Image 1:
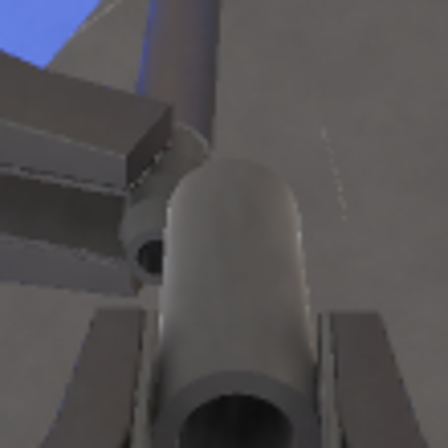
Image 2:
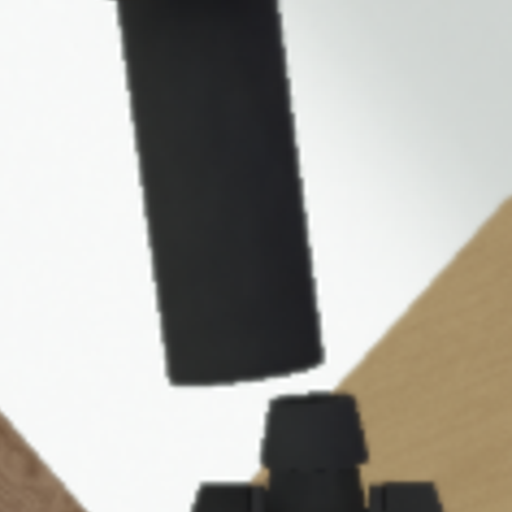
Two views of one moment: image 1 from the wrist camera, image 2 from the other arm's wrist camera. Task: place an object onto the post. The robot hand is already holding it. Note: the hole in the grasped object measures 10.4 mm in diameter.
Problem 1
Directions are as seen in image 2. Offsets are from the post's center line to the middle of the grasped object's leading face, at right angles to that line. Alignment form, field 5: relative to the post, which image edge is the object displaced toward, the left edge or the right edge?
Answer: Left edge
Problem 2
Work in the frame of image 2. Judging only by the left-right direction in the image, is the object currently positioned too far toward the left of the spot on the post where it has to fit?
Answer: Yes
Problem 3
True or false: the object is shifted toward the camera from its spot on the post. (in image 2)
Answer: False
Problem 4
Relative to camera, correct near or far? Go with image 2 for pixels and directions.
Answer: Near
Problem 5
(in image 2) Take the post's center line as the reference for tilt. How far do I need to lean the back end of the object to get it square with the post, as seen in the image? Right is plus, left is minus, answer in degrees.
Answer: 5.8°
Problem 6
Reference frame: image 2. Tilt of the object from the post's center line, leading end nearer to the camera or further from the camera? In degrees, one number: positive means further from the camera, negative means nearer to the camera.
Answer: -1.8
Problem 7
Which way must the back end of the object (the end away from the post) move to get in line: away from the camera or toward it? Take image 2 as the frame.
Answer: Toward it
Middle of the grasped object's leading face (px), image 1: (232,217)
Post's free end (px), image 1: (158,257)
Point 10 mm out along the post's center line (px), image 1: (153,306)
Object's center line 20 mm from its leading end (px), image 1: (234,300)
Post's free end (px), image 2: (311,398)
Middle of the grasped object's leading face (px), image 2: (247,374)
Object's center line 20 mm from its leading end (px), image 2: (218,161)
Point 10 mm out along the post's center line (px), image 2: (308,285)
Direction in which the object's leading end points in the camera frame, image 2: [0.13, 0.99, 0.06]
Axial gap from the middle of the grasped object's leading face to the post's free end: 1 mm
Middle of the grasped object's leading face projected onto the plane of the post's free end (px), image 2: (247,384)
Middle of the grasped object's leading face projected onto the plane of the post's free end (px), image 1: (232,213)
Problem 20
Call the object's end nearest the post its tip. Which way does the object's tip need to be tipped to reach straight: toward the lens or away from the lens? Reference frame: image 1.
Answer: Toward the lens, by 6.0°.
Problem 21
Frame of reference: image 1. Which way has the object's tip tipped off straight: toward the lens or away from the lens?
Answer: Away from the lens, by 6.0°.
